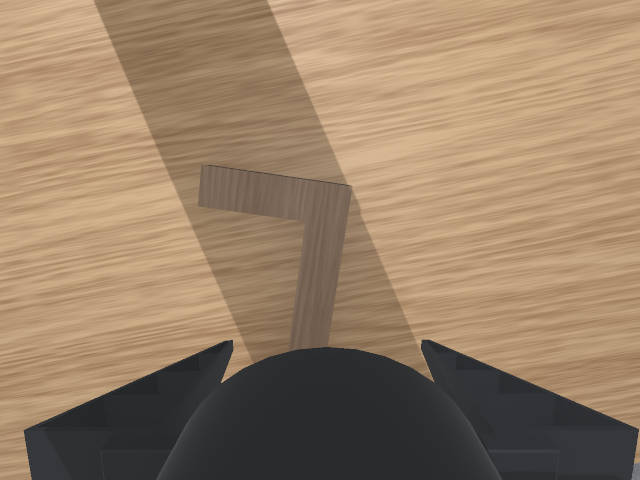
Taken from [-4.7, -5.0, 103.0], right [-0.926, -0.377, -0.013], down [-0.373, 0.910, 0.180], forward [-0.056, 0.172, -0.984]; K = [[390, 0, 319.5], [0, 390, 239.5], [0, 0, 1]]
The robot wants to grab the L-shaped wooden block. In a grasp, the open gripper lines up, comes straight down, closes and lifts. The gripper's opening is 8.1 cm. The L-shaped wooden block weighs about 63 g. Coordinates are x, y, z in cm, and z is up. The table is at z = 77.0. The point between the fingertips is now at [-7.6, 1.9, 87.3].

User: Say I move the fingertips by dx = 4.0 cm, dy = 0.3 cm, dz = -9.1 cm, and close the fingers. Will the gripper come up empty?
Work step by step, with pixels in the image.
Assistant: Open fingertips: [206, 265] and [330, 264]
Their height above the table: 1.2 cm
Way in: a finger hits the L-shaped wooden block at [335, 263].
Answer: Yes.

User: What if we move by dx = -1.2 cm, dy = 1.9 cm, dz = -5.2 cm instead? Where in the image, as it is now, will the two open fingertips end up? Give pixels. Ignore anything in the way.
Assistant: [262, 340] and [403, 340]

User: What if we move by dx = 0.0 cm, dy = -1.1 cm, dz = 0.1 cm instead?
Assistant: [241, 324] and [432, 323]

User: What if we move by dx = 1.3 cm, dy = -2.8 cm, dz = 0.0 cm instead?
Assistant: [227, 276] and [421, 274]

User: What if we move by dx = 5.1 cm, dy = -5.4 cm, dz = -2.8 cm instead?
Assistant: [184, 180] and [356, 178]
